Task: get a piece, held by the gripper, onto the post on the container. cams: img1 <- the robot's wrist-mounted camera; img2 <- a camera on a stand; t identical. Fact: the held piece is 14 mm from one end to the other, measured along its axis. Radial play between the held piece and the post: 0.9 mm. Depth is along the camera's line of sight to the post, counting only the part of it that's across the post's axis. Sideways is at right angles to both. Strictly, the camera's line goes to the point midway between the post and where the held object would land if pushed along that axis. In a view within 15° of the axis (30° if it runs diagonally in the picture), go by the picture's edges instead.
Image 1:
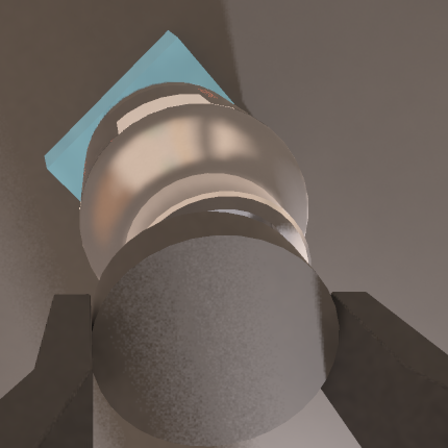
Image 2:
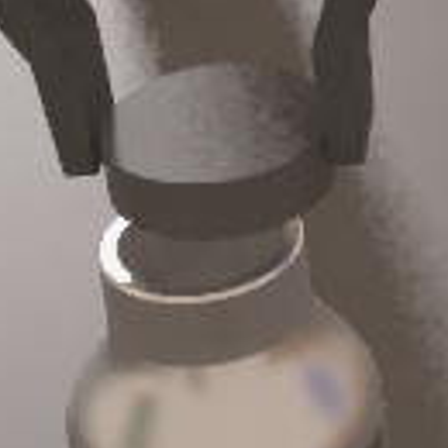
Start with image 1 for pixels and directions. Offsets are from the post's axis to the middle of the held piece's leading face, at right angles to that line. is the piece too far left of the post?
yes
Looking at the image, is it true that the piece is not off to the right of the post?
Yes
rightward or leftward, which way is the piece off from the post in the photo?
leftward
